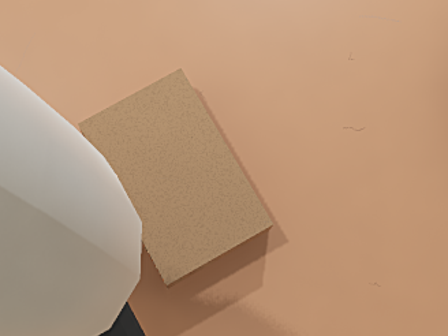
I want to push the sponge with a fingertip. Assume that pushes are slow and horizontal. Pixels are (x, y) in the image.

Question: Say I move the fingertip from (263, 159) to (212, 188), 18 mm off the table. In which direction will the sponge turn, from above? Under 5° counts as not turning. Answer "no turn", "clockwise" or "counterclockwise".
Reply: clockwise

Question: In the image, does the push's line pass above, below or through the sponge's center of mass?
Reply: Below it

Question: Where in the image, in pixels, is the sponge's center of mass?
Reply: (174, 178)

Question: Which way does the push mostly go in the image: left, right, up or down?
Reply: left
